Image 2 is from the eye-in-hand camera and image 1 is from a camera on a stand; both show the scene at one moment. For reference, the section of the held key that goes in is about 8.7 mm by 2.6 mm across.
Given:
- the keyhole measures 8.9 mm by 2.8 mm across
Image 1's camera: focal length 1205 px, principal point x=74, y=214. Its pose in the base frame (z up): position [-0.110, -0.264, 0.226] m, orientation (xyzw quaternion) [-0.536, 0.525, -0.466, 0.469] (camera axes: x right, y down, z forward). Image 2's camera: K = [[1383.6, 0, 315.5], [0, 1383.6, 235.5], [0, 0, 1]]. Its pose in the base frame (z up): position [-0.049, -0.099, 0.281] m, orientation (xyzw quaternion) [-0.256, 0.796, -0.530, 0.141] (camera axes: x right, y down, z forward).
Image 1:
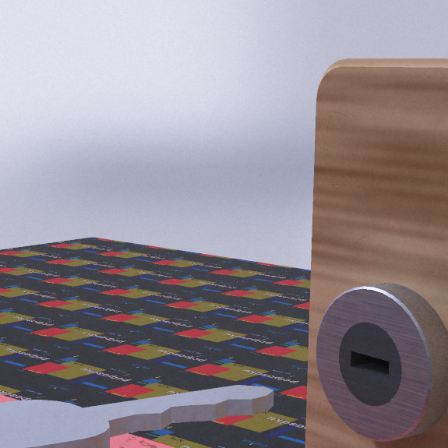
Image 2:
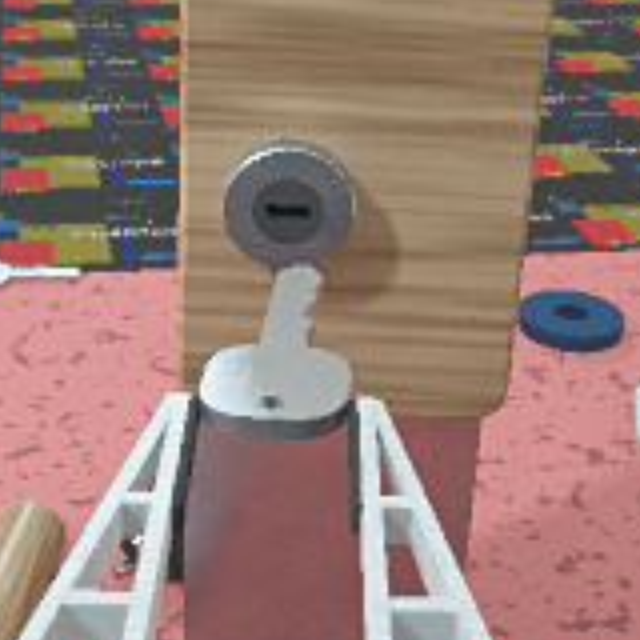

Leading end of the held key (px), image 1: x=268, y=396
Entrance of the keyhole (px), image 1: x=369, y=364
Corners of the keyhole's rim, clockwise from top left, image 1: x=351, y=350, x=389, y=361, x=388, y=377, x=350, y=366
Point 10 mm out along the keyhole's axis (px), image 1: x=327, y=371
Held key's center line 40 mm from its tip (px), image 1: x=46, y=430
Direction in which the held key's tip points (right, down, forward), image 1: [0.88, -0.05, 0.47]
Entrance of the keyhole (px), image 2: x=288, y=211
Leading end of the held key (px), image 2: x=303, y=272
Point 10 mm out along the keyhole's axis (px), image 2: x=287, y=231
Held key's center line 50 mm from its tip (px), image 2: x=271, y=409
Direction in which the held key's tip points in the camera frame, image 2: [0.09, -0.39, 0.91]
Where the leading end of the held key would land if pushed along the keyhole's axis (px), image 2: x=304, y=217
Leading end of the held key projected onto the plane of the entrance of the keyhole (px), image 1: x=383, y=374
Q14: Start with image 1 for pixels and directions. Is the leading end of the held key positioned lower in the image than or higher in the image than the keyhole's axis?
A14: Lower
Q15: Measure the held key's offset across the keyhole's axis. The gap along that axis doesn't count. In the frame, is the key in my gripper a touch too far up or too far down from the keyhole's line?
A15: down
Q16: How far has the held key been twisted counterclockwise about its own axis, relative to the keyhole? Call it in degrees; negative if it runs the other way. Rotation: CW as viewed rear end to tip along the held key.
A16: 1
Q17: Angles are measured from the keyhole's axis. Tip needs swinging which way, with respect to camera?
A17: Away from the camera.
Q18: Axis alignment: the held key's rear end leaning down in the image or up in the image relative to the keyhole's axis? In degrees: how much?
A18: Up, 2°
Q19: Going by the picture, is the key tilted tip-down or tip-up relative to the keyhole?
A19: tip-down
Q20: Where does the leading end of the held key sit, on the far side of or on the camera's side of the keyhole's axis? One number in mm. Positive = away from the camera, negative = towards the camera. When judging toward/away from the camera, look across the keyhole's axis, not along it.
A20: -2.8
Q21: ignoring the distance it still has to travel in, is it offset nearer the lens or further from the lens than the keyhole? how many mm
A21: nearer the lens, 2.8 mm
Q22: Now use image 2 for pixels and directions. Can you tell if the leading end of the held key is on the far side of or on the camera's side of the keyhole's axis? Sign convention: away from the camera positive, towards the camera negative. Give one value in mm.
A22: 1.1
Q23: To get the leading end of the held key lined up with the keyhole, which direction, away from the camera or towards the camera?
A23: Towards
